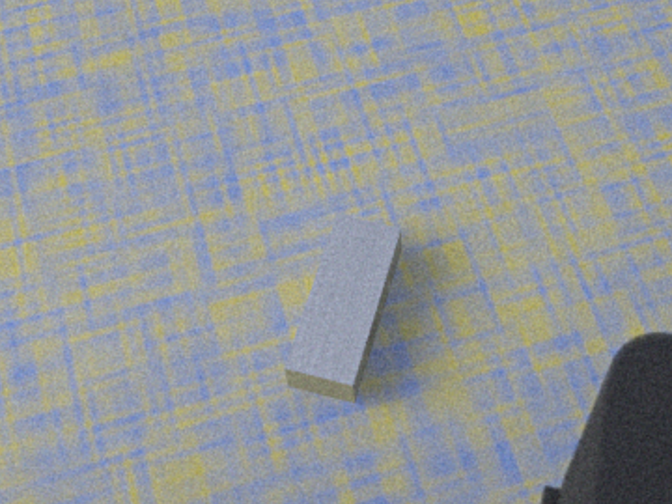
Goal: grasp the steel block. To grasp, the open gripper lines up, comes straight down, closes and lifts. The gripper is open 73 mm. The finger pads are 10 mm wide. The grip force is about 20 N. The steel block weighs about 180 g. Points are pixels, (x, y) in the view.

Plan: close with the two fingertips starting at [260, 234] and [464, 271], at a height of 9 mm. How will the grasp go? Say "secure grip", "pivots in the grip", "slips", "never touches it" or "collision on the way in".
secure grip
